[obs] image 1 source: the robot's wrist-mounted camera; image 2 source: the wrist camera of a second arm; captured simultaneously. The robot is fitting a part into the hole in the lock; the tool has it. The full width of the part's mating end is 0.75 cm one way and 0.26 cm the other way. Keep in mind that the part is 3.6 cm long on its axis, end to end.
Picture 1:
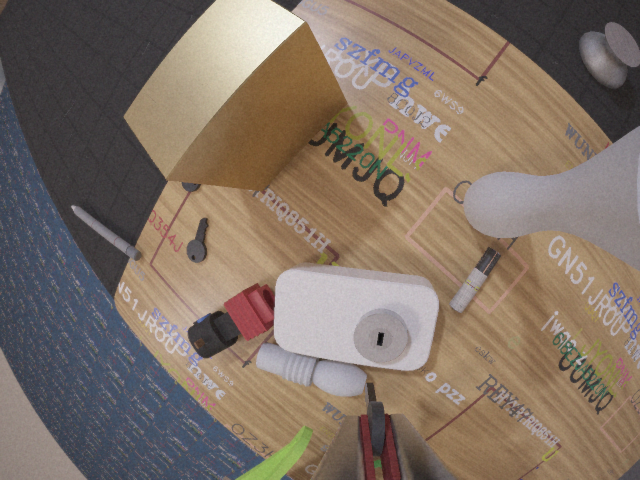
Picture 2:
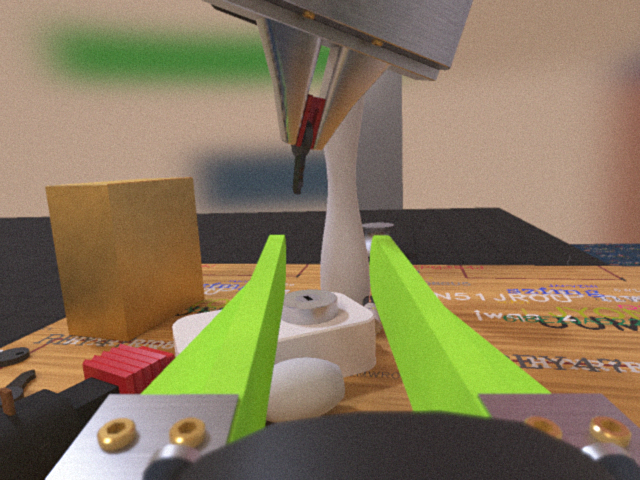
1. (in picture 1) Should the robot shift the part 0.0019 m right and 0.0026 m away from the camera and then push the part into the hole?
No. Swing the part's rear end 9 degrees left and 4 degrees away from the camera, pivoting on its tip. Roll it 3 degrees clockwise, as seen from its rear end. Then make that move, and slide it straight in.
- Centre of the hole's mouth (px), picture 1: (380, 339)
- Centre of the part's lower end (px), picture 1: (368, 386)
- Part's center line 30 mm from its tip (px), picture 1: (375, 434)
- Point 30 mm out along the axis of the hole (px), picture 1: (376, 365)
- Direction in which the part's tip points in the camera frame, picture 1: [0.08, -0.05, 1.00]
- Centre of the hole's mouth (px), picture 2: (308, 298)
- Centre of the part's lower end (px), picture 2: (297, 194)
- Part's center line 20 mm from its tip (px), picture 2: (300, 153)
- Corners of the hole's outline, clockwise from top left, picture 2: (302, 296), (308, 295), (313, 299), (308, 300)
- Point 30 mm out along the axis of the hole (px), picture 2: (305, 240)
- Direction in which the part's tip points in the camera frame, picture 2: [-0.08, 0.99, 0.06]
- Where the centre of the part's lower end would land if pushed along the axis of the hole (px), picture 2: (302, 297)
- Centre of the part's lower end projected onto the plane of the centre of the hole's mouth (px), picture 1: (377, 334)

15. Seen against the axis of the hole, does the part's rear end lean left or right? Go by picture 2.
Right

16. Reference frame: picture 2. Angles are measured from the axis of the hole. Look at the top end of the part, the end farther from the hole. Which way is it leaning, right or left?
Right
